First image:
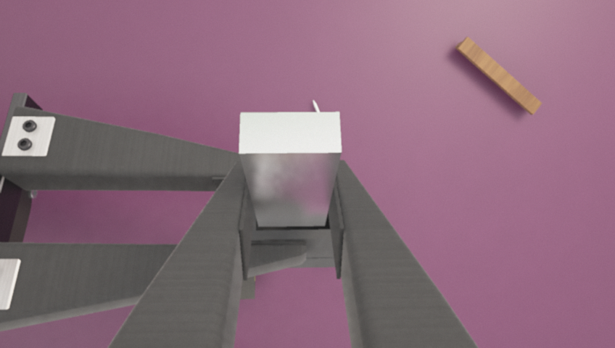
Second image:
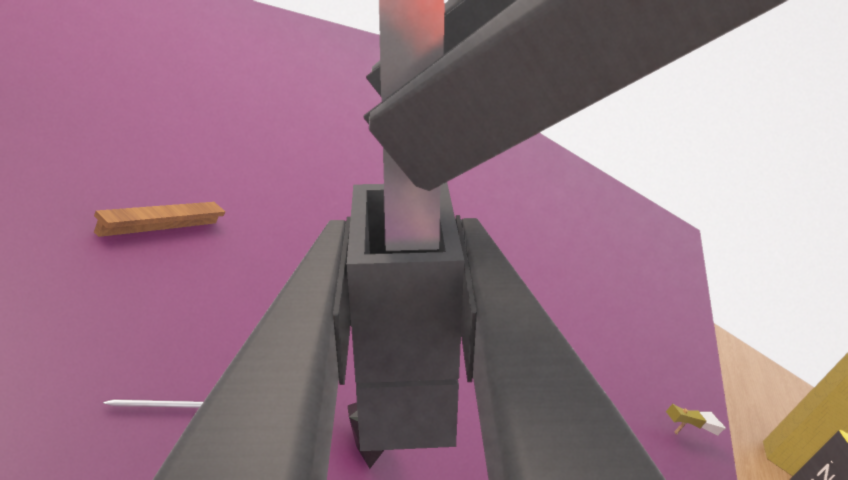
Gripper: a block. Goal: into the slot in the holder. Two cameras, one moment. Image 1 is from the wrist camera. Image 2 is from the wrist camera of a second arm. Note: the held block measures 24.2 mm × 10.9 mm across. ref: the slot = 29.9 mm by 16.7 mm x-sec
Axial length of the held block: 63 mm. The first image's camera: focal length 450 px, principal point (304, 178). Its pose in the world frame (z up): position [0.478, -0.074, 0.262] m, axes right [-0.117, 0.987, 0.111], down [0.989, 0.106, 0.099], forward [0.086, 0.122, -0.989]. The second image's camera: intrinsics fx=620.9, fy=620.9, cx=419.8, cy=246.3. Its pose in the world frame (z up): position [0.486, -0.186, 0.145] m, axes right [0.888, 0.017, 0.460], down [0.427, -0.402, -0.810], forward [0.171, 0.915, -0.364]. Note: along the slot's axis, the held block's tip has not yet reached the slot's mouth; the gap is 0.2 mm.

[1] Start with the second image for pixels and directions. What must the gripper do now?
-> It's lined up and straight, so push it straight in.

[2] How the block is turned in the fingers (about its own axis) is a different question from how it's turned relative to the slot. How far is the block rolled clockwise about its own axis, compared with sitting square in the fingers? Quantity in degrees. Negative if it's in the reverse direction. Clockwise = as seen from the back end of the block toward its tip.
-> 0
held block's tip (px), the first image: (291, 212)
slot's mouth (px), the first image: (296, 208)
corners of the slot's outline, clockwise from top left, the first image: (256, 187), (335, 186), (337, 229), (255, 230)
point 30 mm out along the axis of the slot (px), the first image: (297, 177)
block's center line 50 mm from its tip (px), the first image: (290, 155)
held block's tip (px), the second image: (410, 221)
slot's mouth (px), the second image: (402, 218)
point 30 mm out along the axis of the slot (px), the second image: (400, 86)
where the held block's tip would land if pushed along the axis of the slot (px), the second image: (410, 222)
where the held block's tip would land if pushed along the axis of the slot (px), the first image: (291, 212)
